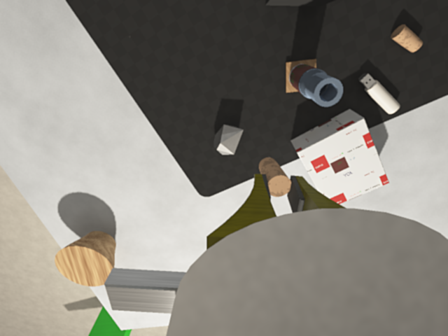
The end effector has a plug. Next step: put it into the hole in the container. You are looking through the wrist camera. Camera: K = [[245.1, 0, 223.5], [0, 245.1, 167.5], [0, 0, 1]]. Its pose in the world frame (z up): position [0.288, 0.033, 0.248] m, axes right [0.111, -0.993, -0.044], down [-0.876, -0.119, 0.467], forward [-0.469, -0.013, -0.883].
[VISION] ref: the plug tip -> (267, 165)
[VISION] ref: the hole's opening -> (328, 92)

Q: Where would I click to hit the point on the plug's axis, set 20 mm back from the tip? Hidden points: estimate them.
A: (277, 183)
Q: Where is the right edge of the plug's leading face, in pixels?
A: (276, 165)
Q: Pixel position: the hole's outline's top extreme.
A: (330, 83)
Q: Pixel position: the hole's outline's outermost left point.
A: (319, 92)
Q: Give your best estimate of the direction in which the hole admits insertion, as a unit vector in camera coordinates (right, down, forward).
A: [0.04, -0.47, 0.88]
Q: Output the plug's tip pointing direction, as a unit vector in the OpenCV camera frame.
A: [-0.08, -0.45, 0.89]
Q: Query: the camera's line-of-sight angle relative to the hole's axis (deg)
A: 22°
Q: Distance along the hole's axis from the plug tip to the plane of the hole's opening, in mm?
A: 45 mm
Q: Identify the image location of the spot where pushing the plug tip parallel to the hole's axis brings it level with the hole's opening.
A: (260, 136)
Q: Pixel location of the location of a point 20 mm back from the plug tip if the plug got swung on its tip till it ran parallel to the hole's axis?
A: (272, 184)
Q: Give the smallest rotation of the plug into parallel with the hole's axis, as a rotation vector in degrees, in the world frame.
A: [-7, -2, 0]
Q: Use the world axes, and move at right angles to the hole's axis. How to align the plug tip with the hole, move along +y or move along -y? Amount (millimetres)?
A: -y, 38 mm
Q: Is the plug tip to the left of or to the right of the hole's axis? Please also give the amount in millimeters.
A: left, 42 mm
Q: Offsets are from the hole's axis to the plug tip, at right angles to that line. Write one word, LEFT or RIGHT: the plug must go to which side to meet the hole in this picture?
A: RIGHT
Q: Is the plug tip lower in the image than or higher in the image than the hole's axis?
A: lower
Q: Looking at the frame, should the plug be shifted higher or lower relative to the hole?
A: Higher
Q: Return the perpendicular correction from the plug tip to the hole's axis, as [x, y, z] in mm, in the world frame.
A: [35.7, -38.1, 0.0]
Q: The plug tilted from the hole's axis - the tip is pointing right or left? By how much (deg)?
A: left, 7°
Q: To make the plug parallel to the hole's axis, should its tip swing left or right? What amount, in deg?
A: right, 7°
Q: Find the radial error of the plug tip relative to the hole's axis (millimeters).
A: 52 mm
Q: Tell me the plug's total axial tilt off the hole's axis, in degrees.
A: 7°
